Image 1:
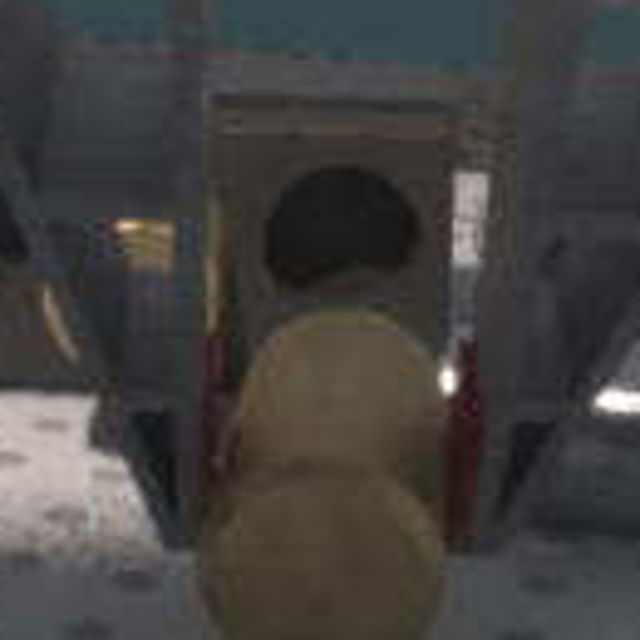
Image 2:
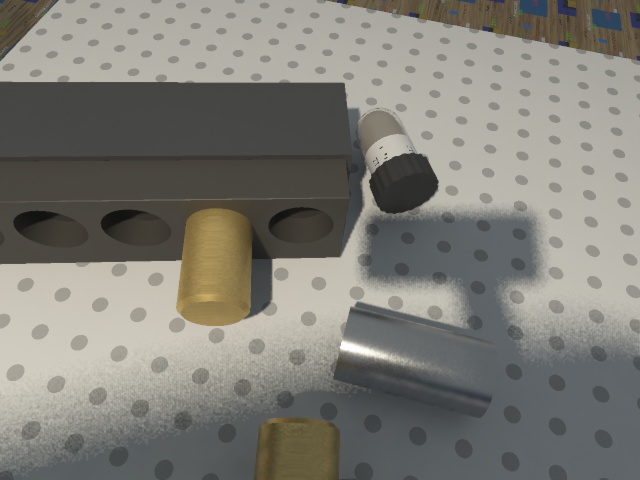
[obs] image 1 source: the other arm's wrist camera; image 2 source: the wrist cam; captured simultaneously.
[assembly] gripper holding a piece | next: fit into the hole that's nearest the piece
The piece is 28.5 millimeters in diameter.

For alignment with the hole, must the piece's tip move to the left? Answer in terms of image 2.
No

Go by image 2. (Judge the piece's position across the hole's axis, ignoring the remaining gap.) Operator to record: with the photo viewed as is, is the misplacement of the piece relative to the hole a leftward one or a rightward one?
Leftward

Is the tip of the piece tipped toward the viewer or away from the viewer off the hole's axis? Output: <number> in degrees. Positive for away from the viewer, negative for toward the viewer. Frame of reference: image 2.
-3

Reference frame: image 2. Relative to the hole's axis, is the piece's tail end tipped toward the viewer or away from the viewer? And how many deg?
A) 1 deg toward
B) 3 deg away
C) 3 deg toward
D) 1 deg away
B

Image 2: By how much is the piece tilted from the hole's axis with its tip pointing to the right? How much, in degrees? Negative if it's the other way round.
5

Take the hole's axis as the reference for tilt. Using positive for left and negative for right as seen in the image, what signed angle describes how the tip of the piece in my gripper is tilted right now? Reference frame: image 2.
-5°
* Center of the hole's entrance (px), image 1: (342, 244)
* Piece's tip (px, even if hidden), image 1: (345, 401)
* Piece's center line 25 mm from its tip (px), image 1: (334, 473)
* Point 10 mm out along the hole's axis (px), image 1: (344, 258)
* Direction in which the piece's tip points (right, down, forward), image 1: [0.07, -0.20, 0.98]
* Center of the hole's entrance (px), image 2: (300, 226)
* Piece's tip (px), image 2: (299, 423)
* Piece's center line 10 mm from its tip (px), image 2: (298, 454)
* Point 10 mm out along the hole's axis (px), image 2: (301, 245)
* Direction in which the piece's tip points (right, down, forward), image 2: [0.04, -0.87, 0.49]
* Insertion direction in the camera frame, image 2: [-0.05, -0.85, 0.53]
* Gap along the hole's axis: 82 mm
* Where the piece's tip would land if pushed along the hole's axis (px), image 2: (295, 228)
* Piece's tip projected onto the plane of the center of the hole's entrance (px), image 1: (327, 253)

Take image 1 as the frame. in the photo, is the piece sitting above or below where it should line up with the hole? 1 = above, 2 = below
2

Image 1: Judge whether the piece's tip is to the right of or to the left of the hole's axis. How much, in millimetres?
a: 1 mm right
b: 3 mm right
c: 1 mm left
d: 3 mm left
d

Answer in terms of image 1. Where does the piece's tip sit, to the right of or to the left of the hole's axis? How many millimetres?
Left, 3 mm
